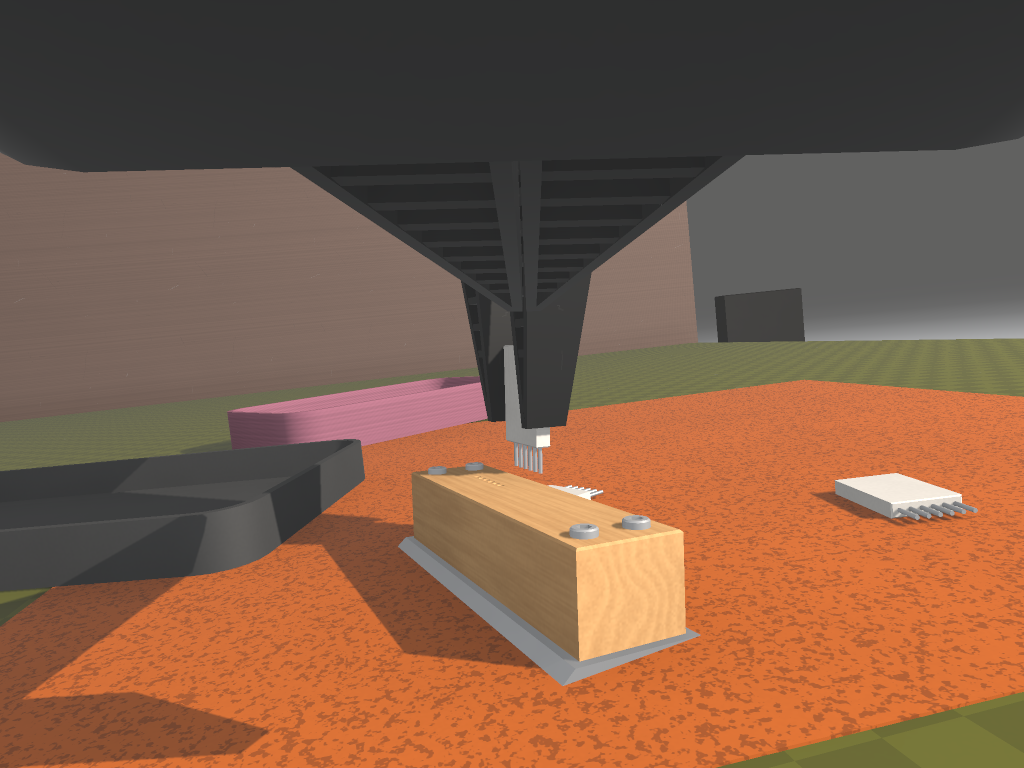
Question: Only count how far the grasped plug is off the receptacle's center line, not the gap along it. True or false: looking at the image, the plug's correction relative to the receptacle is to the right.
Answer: False
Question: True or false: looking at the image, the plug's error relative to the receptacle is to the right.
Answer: True
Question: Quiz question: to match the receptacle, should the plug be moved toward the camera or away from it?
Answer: Toward it
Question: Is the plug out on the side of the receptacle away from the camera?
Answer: Yes
